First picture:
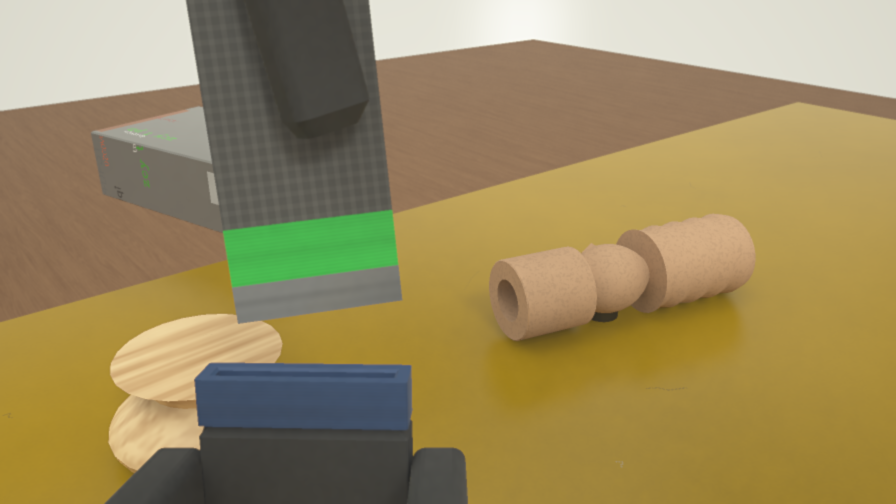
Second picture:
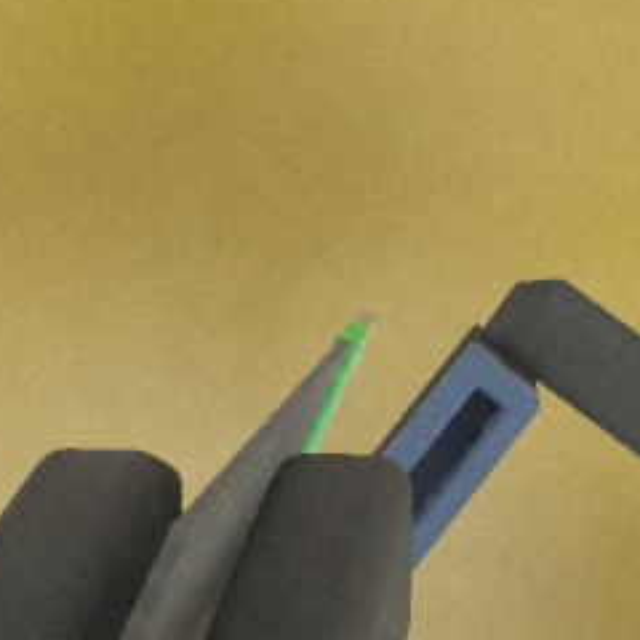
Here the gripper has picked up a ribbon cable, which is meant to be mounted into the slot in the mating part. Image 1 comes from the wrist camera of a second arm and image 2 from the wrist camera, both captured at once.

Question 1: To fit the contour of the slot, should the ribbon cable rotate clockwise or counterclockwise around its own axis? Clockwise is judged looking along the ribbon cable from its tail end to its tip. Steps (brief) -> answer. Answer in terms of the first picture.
Across its tip, its midline runs from (238, 322) to (401, 299)
Matched to the slot, that would run from (242, 316) to (402, 304)
So it's rolled about 14° counterclockwise
So: Clockwise
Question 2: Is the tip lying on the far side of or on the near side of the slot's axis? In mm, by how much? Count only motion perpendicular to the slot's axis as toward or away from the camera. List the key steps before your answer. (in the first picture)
Tip at (321, 310), slot at (305, 372)
Gap along the axis ≈ 4.8 mm
Pushed straight in, it lands at (323, 353)
Its miss has a component of 17.8 px to the far side
Scale that way ≈ 3.42 px/mm
Offset = 17.8 / 3.42 = 5.2 mm
So: Far side, 5.2 mm
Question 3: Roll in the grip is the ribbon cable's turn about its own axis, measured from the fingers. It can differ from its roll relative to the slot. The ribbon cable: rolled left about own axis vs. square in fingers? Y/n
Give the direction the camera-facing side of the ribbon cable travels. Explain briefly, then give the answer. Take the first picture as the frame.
Across its tip, its midline runs from (238, 322) to (401, 299)
Square in the fingers, that would run from (243, 332) to (391, 291)
So it's rolled about 24° left
So: Yes
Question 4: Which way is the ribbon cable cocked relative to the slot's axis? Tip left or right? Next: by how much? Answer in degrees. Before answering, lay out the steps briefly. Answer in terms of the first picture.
Tip at (321, 310)
10 mm back along its center line: (309, 219)
If it were straight, that would be at (317, 219)
The difference has a component of 8.3 px left
At about 9.71 px/mm, that's 8.3 / 9.71 = 0.9 mm
Its tail end leans asin(0.9 / 10) = 5° that way, so its tip points right
So: Right, 5°
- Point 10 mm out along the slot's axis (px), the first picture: (300, 277)
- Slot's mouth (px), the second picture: (379, 539)
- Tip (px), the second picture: (297, 472)
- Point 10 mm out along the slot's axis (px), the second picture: (367, 573)
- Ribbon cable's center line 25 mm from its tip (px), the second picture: (200, 607)
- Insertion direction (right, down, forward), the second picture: [-0.03, 0.11, 0.99]
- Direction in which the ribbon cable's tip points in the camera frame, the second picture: [0.02, 0.04, 1.00]
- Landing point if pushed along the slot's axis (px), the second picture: (306, 460)
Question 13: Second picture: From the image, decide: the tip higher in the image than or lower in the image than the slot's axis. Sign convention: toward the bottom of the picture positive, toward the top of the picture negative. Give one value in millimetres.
-4.0
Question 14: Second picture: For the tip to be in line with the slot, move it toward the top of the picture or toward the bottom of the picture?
Down
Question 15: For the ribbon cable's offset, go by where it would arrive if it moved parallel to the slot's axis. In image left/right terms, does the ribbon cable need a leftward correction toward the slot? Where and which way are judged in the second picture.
No
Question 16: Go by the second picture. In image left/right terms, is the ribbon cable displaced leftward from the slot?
Yes
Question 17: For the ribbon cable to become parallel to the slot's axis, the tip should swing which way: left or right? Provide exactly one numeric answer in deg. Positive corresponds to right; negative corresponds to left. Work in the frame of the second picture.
-3
